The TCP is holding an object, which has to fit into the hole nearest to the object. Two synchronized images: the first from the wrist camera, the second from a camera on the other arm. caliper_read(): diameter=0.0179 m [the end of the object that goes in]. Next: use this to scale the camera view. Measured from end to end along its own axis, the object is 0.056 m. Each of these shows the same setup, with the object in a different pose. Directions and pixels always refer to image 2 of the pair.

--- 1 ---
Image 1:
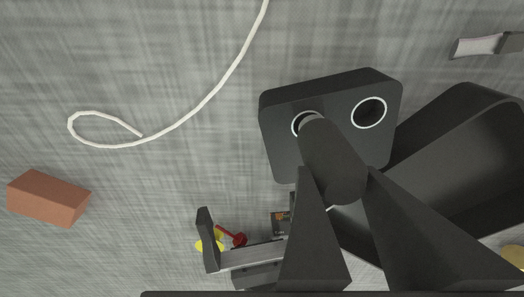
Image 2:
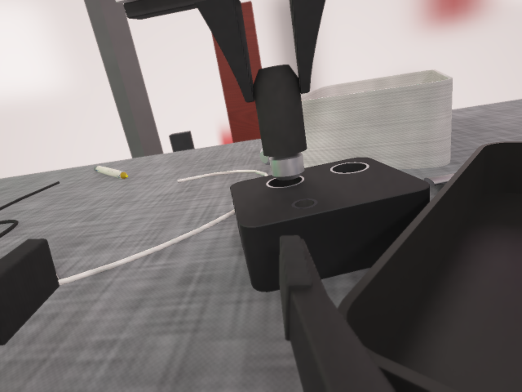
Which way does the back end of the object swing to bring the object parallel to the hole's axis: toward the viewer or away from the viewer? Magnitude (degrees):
Toward, 3°

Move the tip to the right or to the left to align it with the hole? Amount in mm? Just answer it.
Left, 2 mm

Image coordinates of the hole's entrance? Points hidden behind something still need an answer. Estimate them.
(285, 181)

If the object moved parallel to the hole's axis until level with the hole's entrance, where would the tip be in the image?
(289, 180)

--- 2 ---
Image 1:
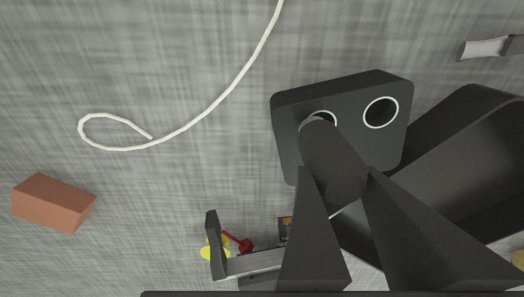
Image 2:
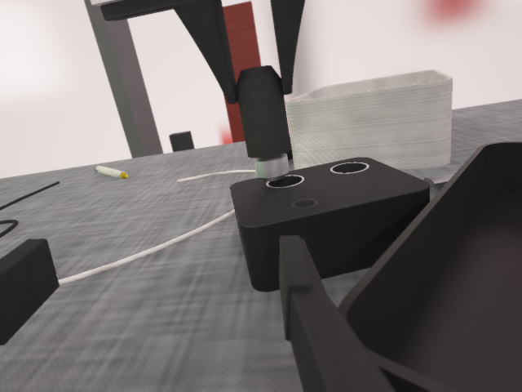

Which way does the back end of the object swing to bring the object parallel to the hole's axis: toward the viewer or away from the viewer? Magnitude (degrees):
Toward, 2°

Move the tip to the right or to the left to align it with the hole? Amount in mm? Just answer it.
Right, 6 mm

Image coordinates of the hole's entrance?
(285, 181)

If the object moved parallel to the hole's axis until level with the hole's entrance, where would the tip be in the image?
(274, 182)
